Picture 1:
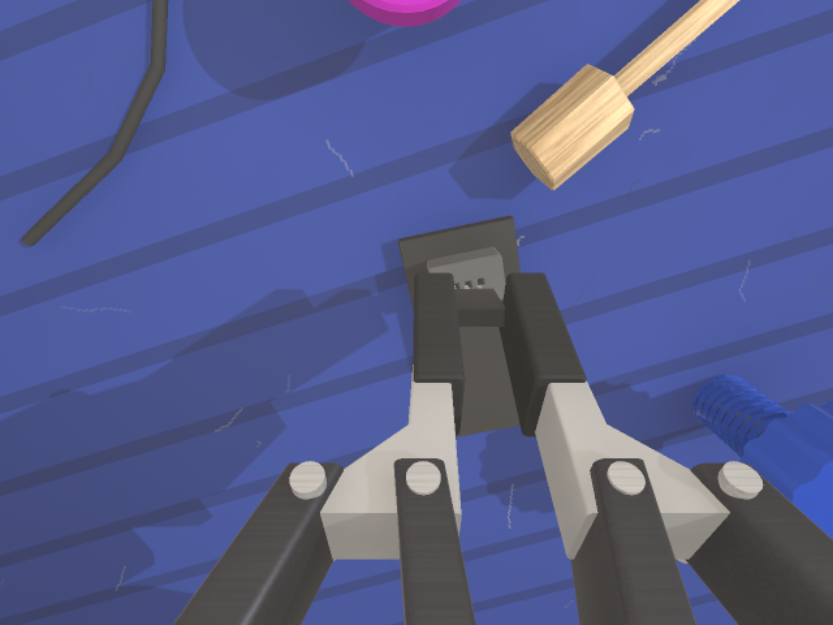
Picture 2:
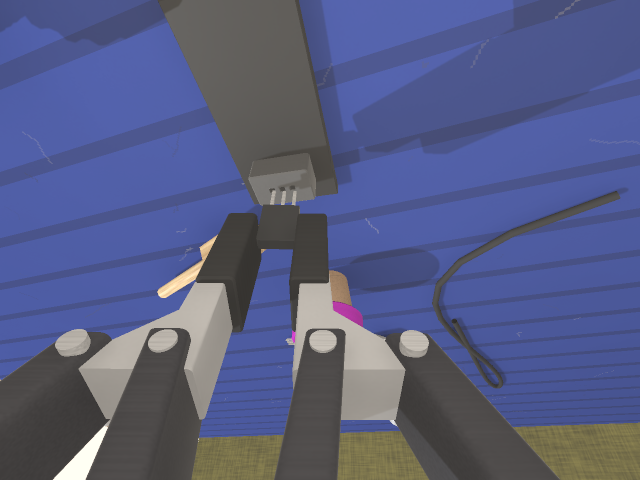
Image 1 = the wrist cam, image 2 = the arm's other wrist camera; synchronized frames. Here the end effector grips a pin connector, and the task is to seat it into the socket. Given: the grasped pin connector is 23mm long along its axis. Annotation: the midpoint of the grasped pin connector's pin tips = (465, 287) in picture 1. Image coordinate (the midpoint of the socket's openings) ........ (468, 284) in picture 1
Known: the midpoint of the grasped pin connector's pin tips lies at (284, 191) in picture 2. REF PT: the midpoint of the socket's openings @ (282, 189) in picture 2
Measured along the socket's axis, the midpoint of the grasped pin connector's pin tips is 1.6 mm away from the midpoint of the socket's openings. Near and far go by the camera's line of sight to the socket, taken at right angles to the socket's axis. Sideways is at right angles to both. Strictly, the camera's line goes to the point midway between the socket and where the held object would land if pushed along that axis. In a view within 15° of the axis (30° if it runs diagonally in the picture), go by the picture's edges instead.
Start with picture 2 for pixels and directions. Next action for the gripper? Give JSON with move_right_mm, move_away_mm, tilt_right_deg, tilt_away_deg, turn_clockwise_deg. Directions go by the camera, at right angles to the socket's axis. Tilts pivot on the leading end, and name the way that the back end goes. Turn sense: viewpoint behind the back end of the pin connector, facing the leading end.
{"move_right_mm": -0.9, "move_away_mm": 0.4, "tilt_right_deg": 0, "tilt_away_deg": 0, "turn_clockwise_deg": -12}
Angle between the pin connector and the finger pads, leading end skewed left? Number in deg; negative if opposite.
-2
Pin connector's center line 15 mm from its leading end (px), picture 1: (474, 305)
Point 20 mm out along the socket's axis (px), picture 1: (480, 309)
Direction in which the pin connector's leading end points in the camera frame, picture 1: [-0.03, -0.35, 0.93]
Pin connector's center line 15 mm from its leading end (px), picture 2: (279, 224)
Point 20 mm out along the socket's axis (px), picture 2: (275, 233)
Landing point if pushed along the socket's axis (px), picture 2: (285, 188)
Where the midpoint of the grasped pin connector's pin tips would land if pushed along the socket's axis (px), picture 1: (465, 285)
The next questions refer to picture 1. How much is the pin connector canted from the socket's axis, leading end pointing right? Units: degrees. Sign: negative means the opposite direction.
0
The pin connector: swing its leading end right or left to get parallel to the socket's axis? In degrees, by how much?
0°
